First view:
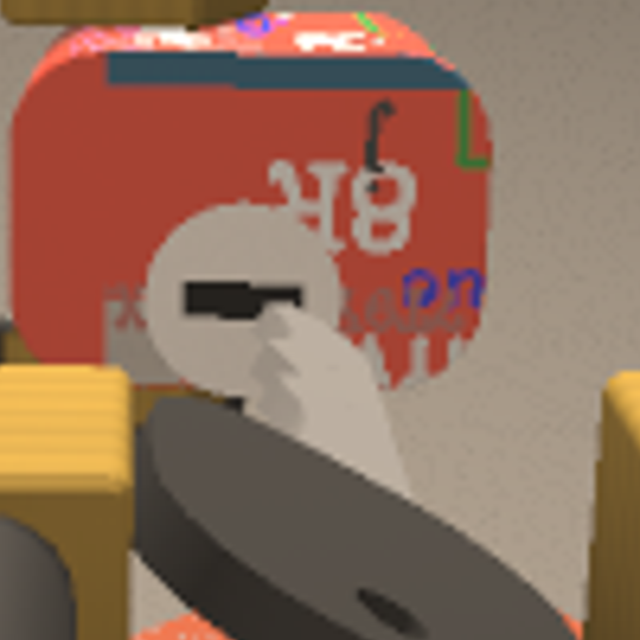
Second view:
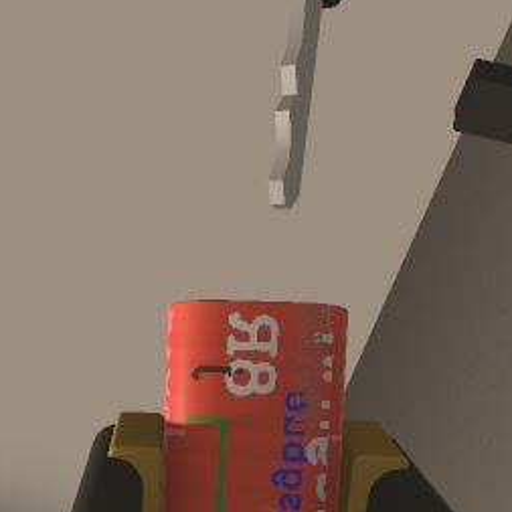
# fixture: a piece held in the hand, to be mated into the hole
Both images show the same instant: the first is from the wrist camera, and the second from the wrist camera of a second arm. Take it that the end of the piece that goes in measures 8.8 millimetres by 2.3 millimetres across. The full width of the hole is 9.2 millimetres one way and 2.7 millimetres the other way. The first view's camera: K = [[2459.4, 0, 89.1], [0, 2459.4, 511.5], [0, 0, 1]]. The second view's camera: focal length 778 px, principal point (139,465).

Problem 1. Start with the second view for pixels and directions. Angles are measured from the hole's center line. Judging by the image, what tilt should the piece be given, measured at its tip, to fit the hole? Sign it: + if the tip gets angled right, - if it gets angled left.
4°

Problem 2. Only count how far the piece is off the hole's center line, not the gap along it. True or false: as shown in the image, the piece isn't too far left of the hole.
False

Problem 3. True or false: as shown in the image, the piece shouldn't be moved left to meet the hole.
True

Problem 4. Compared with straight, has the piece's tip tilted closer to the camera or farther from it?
Closer to the camera.

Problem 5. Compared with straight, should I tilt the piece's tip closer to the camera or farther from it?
Farther from the camera.

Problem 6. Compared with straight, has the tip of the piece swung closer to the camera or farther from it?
closer

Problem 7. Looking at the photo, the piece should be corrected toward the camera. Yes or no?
Yes

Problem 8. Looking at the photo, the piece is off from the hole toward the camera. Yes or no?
No
